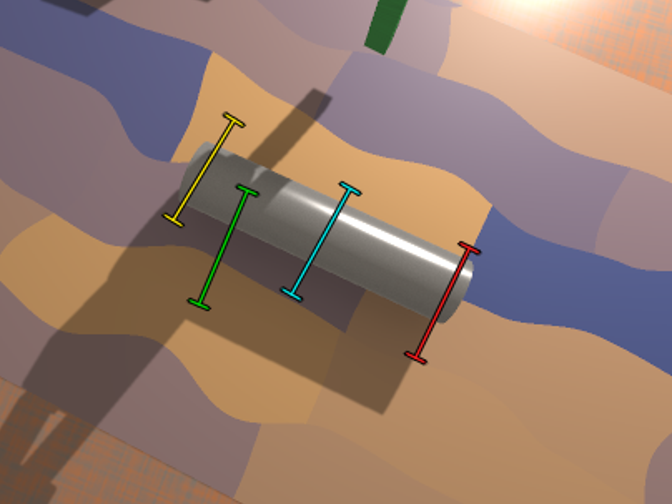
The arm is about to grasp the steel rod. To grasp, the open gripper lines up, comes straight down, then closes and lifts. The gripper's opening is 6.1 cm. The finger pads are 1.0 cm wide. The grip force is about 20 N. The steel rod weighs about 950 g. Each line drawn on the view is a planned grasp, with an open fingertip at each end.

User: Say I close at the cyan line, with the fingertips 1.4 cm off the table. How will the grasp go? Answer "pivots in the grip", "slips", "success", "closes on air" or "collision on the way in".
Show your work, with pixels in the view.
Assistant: Open fingertips: (291, 294) and (350, 188)
Way in: clear.
The fingers overlap it by 1.9 cm from their tips.
Width at the pads: 3.3 cm
Once gripped, the pads press on it head-on.
Weight: about 950 g
Center of mass: (322, 230), 0.2 cm horizontally from the middle of where it's gripped
The pads can hold that.
Answer: success
